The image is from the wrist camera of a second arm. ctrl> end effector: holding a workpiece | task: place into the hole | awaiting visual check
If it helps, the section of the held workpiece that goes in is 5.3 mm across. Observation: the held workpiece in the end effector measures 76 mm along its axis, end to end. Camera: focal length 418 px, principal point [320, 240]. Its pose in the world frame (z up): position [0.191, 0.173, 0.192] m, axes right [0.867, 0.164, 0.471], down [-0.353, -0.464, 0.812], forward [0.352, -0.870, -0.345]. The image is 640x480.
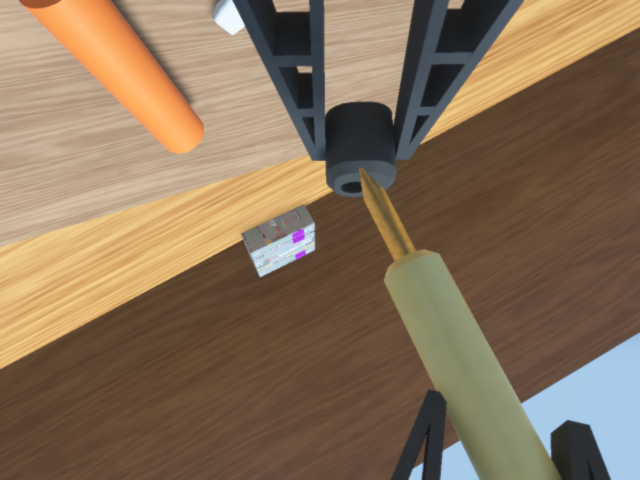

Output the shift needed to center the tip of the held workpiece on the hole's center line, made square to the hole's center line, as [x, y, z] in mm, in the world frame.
[2.4, -11.8, -1.4]
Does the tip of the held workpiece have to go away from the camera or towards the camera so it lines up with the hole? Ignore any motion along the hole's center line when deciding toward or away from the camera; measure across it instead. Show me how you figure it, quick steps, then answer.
Tip at [360, 168], hole at [354, 187]
Gap along the axis ≈ 0.3 mm
Pushed straight in, it lands at [360, 166]
Its miss has a component of 20.1 px towards the camera
Scale that way ≈ 1.68 px/mm
Offset = 20.1 / 1.68 = 12.0 mm
Answer: Away
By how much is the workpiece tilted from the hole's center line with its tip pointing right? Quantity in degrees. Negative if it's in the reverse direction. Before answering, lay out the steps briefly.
Tip at [360, 168]
50 mm back along its center line: [463, 369]
If it were straight, that would be at [370, 388]
The difference has a component of 92.5 px right
At about 5.04 px/mm, that's 92.5 / 5.04 = 18.4 mm
Its back end leans asin(18.4 / 50) = 22° that way, so its tip points left
Answer: -22
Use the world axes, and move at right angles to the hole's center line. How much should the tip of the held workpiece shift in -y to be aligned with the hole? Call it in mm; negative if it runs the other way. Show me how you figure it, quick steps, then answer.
Move right ≈ -1.7 mm, along [0.84, 0.27, 0.47]
Move away from the camera ≈ 12.0 mm, along [0.32, -0.94, -0.05]
y: -1.7 × 0.27 + 12.0 × -0.94 = -11.7 mm
Answer: 11.7
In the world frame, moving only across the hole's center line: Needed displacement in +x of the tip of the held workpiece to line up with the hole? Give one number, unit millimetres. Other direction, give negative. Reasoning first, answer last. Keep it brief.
Move right ≈ -1.7 mm, along [0.84, 0.27, 0.47]
Move away from the camera ≈ 12.0 mm, along [0.32, -0.94, -0.05]
x: -1.7 × 0.84 + 12.0 × 0.32 = 2.4 mm
Answer: 2.4
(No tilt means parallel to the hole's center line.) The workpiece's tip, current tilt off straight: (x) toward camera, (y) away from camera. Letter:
y
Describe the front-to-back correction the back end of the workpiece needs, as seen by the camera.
Leaning away from the camera
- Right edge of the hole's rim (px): [368, 186]
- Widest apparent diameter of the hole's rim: 28 px
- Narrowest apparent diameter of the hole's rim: 11 px
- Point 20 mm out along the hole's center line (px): [357, 260]
